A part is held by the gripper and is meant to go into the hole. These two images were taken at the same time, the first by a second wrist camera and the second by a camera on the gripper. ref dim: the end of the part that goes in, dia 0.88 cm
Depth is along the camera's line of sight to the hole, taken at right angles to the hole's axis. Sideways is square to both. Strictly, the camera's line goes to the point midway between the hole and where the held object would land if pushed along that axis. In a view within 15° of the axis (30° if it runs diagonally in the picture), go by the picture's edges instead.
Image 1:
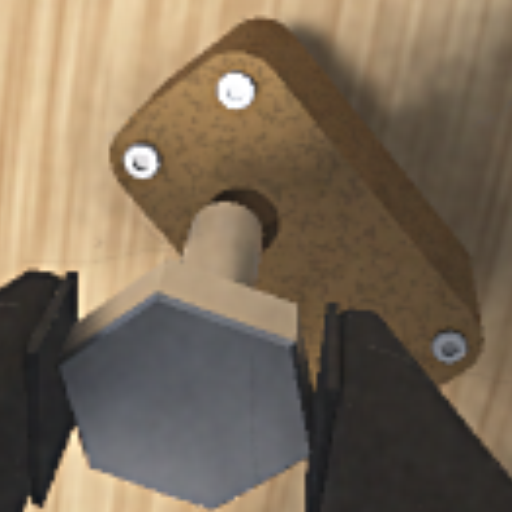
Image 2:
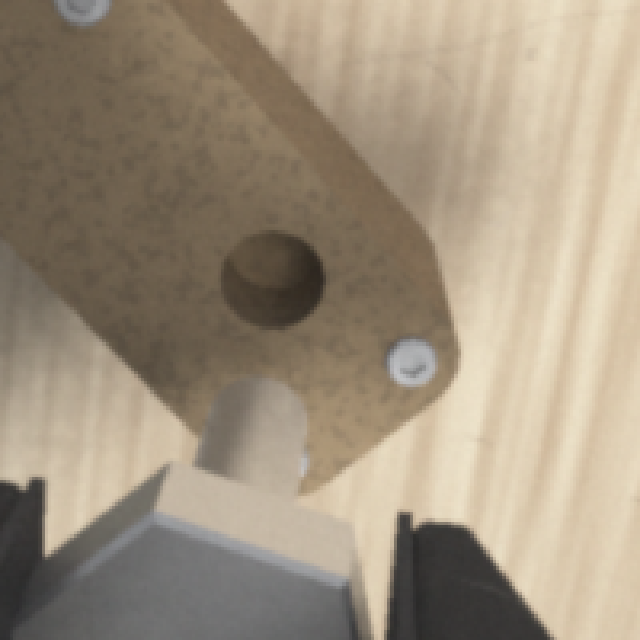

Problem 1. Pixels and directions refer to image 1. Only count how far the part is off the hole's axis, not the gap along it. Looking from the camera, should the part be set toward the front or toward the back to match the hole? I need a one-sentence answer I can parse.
It should be set toward the back.
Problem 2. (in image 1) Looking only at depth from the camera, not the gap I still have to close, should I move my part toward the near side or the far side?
Toward the far side.
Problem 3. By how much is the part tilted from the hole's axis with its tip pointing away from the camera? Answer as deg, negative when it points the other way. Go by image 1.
-1
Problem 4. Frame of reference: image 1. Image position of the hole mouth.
(242, 222)
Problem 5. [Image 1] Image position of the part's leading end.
(226, 234)
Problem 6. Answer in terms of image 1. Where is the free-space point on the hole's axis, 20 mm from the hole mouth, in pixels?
(217, 283)
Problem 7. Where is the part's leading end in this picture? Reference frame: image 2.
(258, 422)
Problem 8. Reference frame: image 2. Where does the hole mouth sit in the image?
(273, 280)
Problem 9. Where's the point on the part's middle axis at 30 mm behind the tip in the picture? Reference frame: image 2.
(209, 625)
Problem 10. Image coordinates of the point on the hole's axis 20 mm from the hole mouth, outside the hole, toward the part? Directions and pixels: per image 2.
(266, 369)
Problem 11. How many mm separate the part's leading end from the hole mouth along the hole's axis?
18.4 mm
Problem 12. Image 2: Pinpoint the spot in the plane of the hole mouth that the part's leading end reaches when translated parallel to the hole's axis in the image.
(265, 335)
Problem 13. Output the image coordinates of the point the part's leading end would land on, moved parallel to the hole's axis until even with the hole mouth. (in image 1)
(248, 183)
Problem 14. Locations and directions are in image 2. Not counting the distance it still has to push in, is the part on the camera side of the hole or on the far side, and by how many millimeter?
On the far side, 6.0 mm.
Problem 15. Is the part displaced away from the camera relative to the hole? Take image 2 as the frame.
Yes
